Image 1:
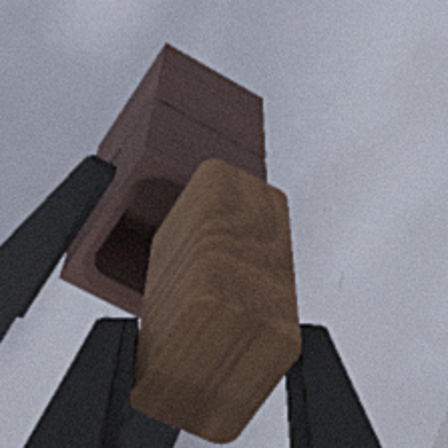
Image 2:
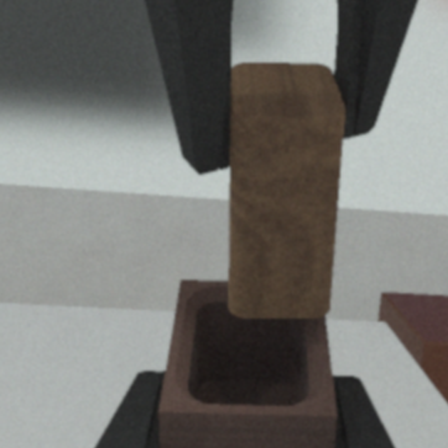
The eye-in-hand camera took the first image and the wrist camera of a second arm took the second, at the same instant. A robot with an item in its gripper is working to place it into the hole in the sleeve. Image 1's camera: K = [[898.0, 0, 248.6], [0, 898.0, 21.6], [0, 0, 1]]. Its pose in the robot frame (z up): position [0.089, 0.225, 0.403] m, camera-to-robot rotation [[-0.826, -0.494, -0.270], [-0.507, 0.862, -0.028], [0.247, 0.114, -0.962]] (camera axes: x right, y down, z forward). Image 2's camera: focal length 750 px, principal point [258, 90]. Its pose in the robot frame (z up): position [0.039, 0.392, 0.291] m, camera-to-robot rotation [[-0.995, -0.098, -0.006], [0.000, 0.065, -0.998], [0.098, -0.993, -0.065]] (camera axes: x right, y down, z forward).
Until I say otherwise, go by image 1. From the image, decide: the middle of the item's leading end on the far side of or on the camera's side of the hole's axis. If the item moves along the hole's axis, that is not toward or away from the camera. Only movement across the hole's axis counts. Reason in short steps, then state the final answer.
Image 1: tip at [219, 222], hole at [162, 249]
Image 2: tip at [276, 277], hole at [249, 340]
Let g be the gap along the axis, d the offset away from image 1's camera, and s the offset to the right in image 1
s ≈ 10.1 mm
In image 1 it looks -6.1 mm out along the axis: 0.58 g + 0.81 d - 0.04 s = -6.1
In image 2 it looks 11.1 mm out along the axis: 0.75 g - 0.59 d + 0.3 s = 11.1
Solving: g = 3.3 mm, d = -9.4 mm
Answer: camera's side

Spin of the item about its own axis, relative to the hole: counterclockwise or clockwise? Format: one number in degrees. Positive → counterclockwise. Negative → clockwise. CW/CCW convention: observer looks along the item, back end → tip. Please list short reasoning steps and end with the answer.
Across its tip, its midline runs from [176, 200] to [262, 242]
Matched to the hole, that would run from [177, 199] to [261, 244]
So it's rolled about 2° counterclockwise
Answer: 2

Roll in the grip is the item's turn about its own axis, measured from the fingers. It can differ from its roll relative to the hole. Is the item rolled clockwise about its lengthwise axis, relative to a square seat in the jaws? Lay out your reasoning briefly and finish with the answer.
Across its tip, its midline runs from [176, 200] to [262, 242]
Square in the fingers, that would run from [170, 220] to [268, 223]
So it's rolled about 27° clockwise
Answer: yes
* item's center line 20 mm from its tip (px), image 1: [217, 291]
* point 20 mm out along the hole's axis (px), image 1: [153, 320]
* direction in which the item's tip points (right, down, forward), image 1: [-0.01, -0.36, 0.93]
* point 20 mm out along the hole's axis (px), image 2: [252, 242]
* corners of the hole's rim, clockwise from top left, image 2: [198, 292], [303, 294], [311, 397], [185, 394]
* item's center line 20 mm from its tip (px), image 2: [280, 184]
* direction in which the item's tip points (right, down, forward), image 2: [-0.02, 0.92, 0.39]
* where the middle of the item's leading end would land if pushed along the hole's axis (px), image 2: [276, 292]
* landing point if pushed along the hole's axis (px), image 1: [220, 211]

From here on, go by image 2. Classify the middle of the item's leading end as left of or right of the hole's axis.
right

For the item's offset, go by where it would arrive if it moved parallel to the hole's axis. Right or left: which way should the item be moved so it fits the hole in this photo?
left
